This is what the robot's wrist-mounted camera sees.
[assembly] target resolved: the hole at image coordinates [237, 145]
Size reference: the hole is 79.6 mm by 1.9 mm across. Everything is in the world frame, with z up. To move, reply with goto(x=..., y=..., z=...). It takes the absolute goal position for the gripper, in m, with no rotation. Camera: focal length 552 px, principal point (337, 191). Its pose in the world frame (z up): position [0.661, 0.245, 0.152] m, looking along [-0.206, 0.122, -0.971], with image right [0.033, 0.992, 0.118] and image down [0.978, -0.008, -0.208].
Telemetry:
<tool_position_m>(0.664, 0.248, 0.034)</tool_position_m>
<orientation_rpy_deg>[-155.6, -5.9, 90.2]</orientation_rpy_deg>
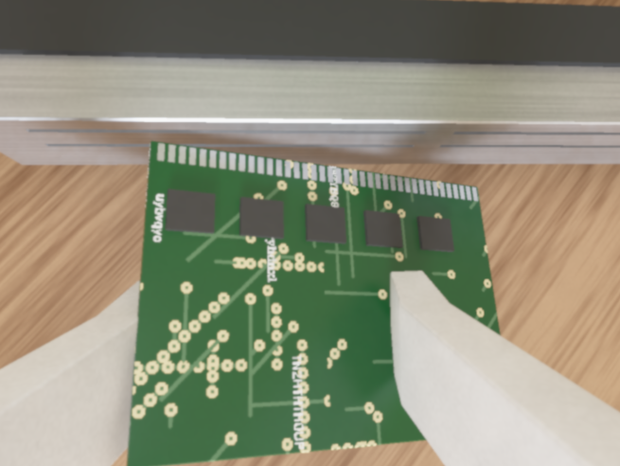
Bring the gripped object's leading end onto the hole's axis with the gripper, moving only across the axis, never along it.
goto(x=0.664, y=0.227, z=0.035)

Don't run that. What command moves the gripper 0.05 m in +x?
goto(x=0.714, y=0.248, z=0.034)
